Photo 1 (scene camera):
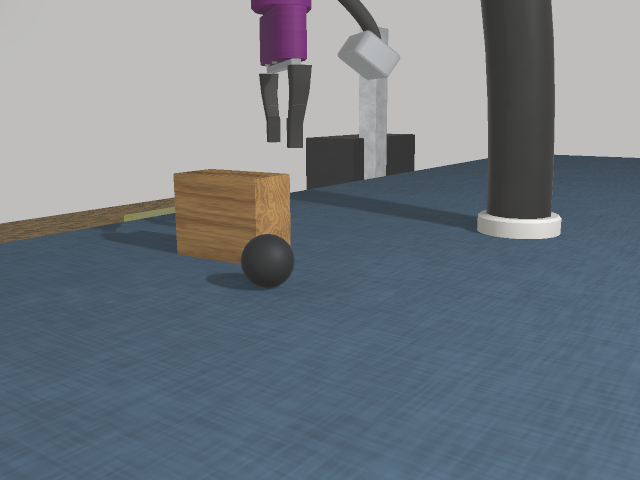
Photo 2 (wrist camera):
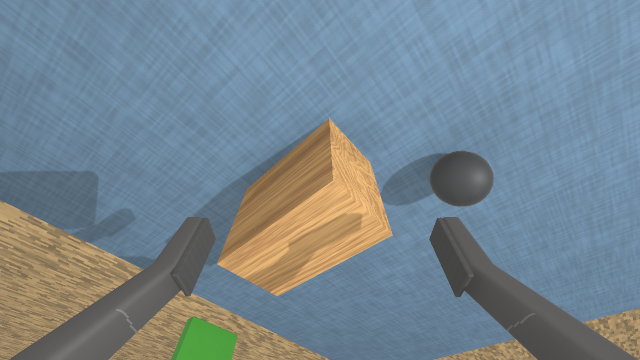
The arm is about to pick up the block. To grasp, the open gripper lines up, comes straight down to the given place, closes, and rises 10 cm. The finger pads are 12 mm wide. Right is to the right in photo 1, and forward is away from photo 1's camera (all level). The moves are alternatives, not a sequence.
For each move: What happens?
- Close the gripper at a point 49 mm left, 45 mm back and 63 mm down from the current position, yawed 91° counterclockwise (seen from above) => A finger catches its edge, and pushes it aside.
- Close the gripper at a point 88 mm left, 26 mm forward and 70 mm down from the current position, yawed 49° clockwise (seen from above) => It's held firmly, and lifts cleanly.
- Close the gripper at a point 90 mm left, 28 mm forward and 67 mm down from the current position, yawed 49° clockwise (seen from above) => It's held firmly, and lifts cleanly.
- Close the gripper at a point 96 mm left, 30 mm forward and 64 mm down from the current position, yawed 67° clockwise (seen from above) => It slips out as the fingers close.
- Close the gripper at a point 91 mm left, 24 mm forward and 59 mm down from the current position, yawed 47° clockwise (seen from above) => It's held firmly, and lifts cleanly.
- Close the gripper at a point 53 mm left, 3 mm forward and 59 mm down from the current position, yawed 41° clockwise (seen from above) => It's held firmly, and lifts cleanly.
